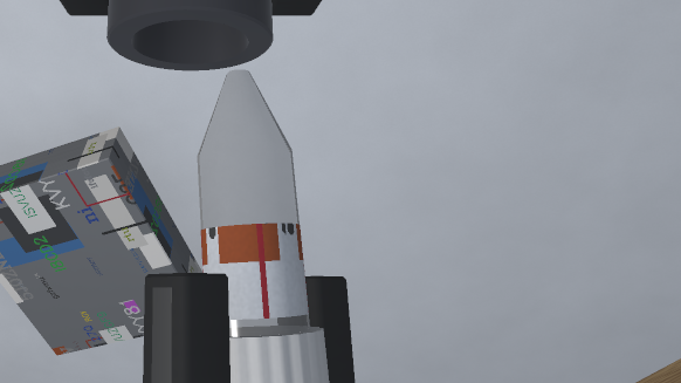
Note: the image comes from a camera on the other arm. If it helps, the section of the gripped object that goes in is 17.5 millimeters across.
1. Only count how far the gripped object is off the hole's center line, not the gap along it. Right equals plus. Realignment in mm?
-8.7 mm
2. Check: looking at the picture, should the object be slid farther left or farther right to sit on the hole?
Farther left
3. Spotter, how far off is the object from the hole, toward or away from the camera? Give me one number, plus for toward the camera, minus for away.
-14.1 mm
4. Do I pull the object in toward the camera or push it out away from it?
Pull it in toward the camera, 14.1 mm.
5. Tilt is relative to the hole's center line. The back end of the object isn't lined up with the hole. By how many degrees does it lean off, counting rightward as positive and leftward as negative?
+3°
